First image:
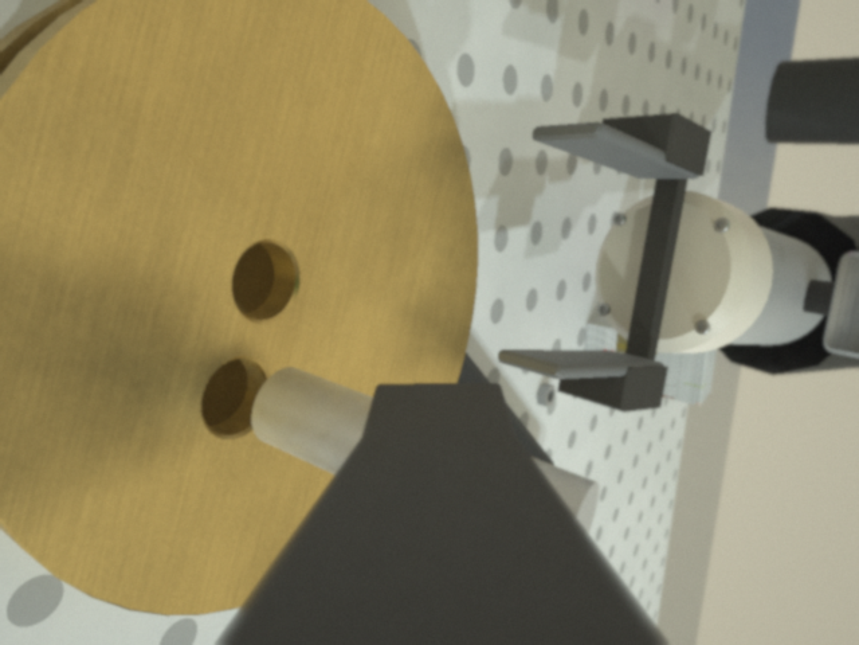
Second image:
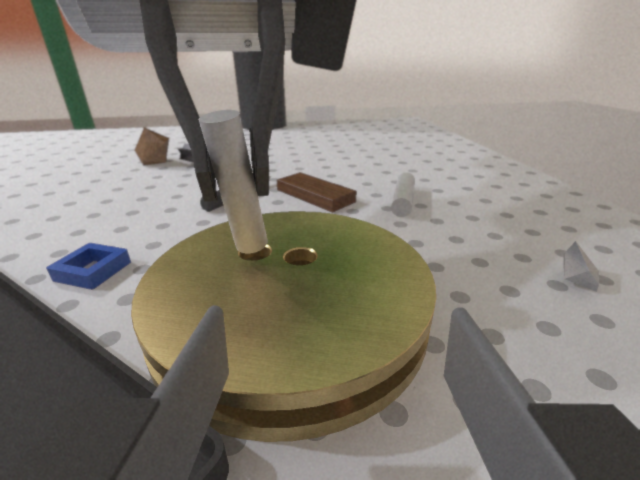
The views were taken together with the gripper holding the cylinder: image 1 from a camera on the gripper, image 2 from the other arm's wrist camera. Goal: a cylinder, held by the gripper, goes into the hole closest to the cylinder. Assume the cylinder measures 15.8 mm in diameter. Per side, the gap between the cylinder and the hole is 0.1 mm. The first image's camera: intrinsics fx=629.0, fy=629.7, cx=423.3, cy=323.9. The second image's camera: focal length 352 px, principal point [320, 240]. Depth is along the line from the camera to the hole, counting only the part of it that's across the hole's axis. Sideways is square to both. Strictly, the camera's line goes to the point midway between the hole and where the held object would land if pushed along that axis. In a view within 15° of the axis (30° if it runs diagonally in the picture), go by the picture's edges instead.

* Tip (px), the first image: [280, 404]
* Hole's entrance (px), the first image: [238, 397]
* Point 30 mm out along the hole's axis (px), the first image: [345, 439]
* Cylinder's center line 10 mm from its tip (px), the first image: [319, 420]
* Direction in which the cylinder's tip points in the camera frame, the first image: [-0.85, -0.25, 0.47]
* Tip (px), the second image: [251, 243]
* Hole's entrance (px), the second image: [254, 251]
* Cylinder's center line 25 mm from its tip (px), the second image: [240, 199]
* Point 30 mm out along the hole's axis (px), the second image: [248, 197]
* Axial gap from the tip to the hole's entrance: 8 mm
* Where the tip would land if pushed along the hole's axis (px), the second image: [253, 256]
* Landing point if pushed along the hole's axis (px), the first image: [257, 395]
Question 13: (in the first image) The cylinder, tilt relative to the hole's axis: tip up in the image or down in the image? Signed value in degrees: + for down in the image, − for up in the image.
-1
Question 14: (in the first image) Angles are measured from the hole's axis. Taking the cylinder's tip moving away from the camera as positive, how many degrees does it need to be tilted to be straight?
9°
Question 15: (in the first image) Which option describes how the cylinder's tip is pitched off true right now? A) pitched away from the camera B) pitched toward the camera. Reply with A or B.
B
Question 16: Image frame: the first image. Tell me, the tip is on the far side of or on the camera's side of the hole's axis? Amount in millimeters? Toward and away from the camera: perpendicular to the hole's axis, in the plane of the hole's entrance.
4 mm to the far side
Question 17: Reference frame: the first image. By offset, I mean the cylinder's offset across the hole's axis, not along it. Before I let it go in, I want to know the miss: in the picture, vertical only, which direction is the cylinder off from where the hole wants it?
Up
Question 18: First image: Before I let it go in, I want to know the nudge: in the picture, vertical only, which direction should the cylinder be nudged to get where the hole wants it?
Down
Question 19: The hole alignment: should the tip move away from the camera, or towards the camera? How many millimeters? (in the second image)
4 mm away
